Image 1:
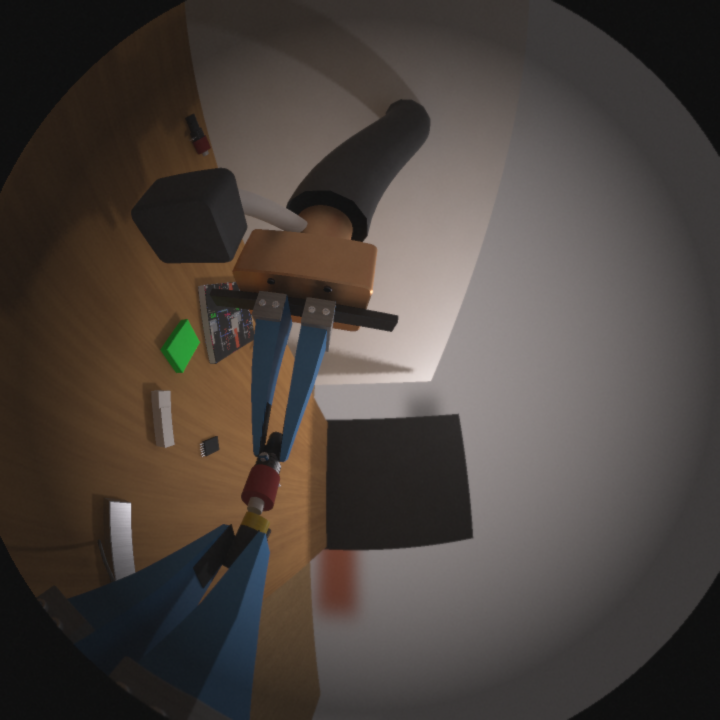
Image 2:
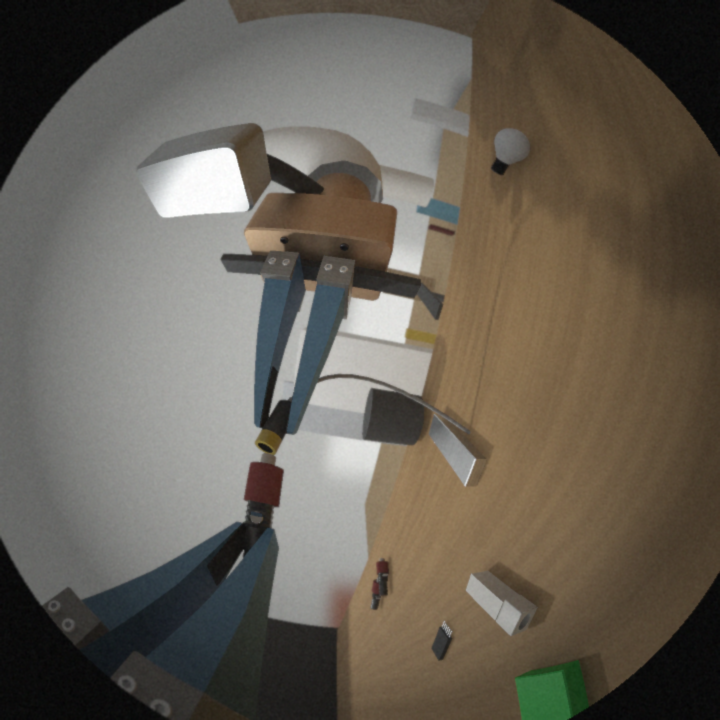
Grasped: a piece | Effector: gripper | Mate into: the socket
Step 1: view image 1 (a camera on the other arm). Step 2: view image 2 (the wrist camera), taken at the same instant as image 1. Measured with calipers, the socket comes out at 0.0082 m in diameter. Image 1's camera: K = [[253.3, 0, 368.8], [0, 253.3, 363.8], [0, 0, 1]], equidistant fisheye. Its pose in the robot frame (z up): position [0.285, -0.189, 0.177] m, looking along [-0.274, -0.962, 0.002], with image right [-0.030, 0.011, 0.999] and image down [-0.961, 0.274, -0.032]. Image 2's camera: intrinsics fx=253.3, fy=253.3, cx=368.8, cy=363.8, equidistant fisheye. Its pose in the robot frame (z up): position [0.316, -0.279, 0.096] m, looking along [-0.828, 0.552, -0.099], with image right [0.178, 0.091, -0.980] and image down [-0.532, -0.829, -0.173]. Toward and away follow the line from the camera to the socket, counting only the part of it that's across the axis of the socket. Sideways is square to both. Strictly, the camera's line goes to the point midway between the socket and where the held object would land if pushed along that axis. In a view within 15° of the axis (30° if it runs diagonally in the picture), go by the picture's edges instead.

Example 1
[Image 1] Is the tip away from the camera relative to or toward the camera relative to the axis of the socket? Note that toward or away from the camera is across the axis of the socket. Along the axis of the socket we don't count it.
Away
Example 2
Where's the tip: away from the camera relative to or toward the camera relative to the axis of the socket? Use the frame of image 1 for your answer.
Away
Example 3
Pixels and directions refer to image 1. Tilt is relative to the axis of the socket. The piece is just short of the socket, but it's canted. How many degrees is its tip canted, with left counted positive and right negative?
-6.5°
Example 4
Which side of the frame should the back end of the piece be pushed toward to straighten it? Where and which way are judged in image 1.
Right
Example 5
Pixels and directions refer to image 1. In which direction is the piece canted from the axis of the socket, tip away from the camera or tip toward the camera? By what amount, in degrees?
15.1 degrees toward
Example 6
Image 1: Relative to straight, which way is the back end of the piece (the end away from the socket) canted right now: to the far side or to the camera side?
Far side
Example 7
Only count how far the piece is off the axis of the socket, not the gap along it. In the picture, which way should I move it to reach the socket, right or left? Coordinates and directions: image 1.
right
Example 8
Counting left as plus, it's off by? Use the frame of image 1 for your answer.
2.8 mm
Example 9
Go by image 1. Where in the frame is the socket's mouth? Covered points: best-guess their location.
[257, 518]
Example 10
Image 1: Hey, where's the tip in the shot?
[254, 511]
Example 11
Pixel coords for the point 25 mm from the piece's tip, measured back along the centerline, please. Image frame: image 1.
[265, 473]
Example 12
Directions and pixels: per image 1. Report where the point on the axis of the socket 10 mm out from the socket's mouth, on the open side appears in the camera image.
[265, 500]
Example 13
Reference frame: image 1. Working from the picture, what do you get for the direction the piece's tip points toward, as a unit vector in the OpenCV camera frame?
[0.08, 0.38, -0.92]
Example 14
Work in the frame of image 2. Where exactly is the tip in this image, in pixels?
[269, 455]
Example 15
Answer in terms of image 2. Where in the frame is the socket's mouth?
[265, 447]
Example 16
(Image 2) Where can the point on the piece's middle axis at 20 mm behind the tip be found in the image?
[262, 497]
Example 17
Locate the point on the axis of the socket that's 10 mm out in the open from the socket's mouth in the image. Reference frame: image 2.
[256, 465]
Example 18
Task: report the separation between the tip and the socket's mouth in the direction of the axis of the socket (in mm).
2.9
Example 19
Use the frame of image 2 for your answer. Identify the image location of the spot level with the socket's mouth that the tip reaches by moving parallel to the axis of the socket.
[271, 450]
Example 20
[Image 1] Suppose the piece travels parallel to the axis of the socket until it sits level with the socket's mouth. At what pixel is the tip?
[251, 516]
